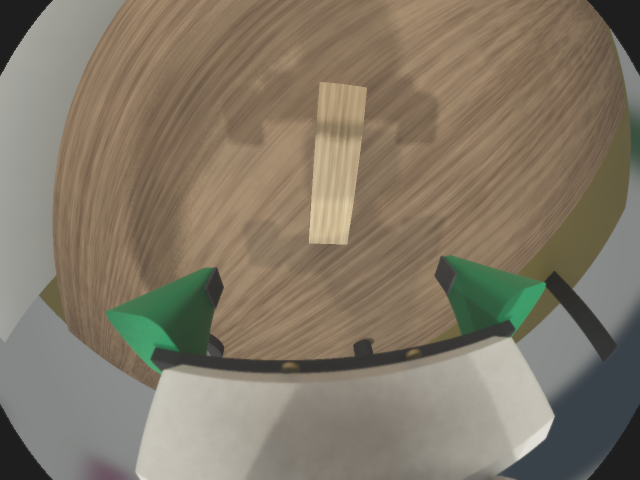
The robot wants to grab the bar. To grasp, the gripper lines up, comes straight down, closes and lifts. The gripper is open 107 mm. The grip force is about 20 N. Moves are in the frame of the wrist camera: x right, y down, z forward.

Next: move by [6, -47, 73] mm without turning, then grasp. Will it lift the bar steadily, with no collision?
No
